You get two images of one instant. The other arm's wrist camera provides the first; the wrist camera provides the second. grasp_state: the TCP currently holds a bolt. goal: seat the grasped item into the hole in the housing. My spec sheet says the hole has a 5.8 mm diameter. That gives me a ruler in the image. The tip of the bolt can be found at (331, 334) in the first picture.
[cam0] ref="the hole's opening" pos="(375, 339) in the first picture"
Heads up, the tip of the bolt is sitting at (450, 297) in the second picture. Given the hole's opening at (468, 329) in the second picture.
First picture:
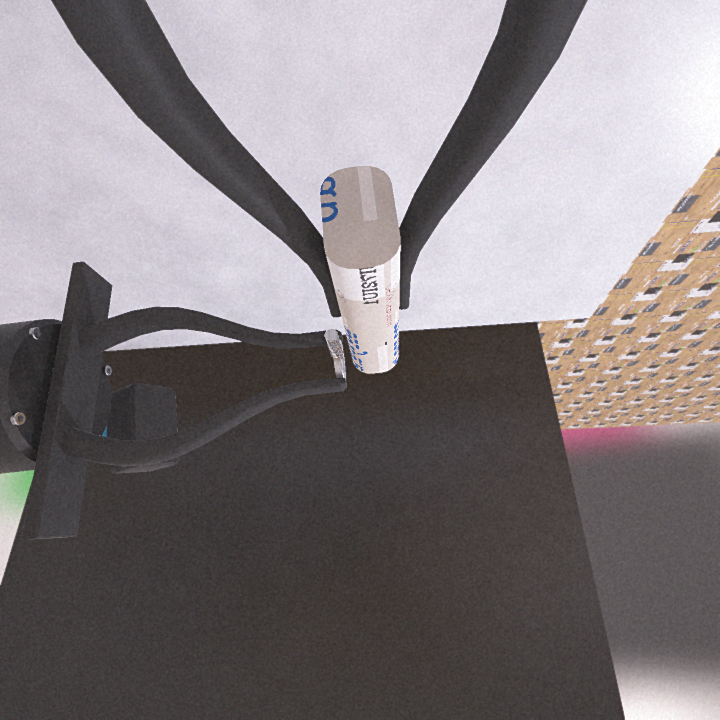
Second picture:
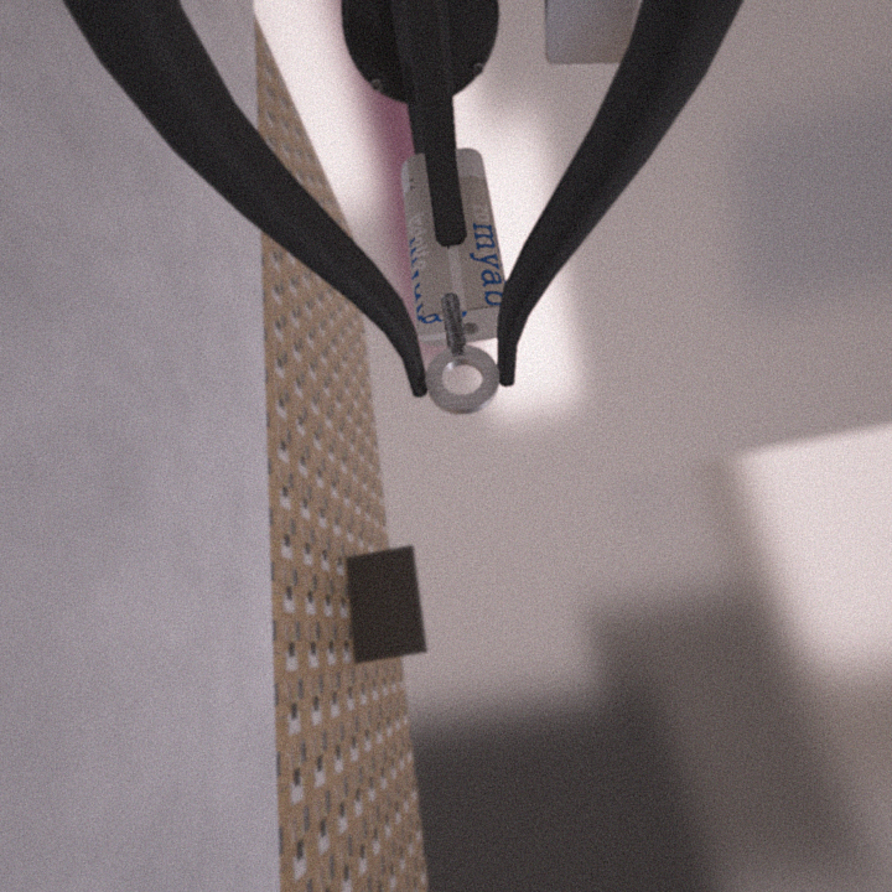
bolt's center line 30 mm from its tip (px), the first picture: (341, 365)
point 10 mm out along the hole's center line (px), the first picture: (376, 350)
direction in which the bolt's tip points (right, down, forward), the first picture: [-0.08, -0.39, -0.92]
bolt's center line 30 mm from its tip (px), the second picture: (465, 398)
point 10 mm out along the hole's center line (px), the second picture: (472, 358)
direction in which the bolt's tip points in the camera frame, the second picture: [-0.12, -0.91, 0.39]
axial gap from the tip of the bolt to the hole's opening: 0.7 mm
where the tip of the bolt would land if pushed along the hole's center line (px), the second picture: (449, 295)
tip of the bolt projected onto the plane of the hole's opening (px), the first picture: (330, 333)
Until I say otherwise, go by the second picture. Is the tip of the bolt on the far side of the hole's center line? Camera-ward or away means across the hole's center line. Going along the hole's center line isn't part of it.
no
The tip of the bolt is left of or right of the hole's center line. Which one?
left
